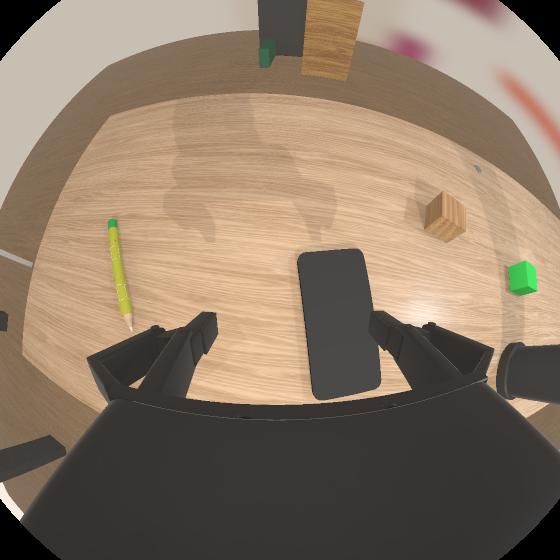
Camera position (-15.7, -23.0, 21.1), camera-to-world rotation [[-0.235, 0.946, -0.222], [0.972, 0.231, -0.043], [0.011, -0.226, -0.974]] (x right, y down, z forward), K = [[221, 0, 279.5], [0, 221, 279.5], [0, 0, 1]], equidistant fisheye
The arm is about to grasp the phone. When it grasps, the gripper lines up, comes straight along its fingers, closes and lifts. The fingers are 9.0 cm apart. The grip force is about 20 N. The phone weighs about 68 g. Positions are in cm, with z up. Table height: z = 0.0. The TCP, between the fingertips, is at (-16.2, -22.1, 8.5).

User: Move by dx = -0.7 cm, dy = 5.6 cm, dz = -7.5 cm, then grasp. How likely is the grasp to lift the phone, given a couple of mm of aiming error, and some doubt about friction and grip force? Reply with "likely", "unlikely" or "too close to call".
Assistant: too close to call

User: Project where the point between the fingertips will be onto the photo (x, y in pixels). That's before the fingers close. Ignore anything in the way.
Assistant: (348, 332)

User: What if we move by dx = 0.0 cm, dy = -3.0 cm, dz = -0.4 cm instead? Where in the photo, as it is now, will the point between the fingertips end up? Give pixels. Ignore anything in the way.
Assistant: (245, 312)

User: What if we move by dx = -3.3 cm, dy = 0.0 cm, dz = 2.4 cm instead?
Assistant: (313, 257)
